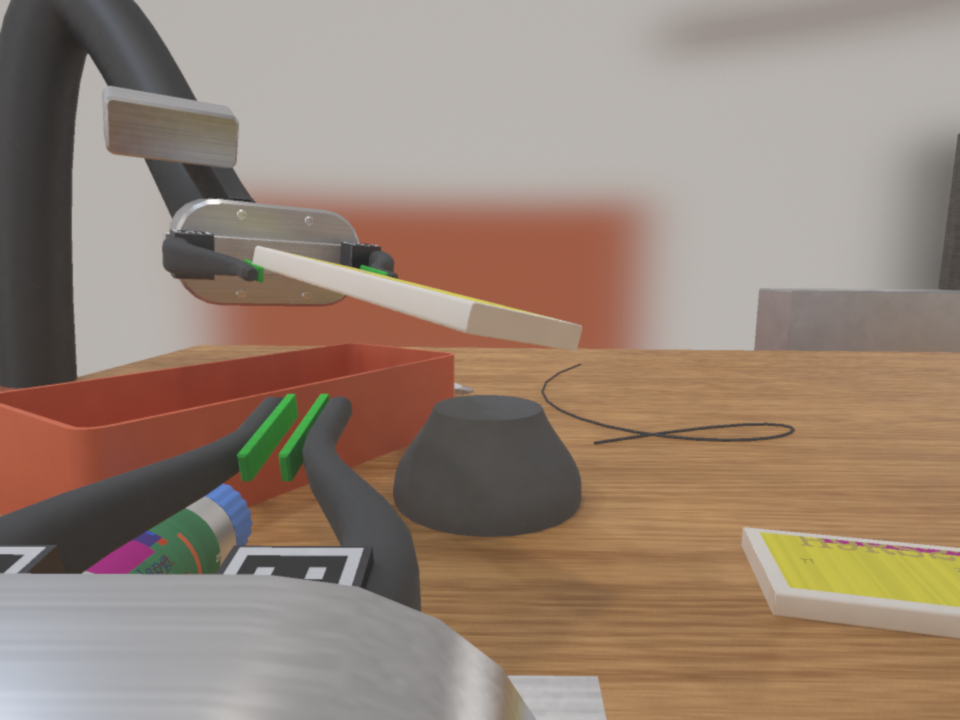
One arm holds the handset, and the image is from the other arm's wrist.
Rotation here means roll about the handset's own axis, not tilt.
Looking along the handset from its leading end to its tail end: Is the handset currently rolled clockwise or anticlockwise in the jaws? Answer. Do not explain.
clockwise

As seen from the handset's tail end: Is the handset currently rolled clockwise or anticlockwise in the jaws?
anticlockwise

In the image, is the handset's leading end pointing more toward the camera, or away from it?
toward

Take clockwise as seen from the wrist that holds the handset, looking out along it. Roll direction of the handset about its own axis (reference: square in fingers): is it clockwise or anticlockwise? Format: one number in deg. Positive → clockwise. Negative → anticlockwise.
-10

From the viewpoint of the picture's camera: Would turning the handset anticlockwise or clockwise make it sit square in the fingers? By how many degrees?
anticlockwise, 10 degrees
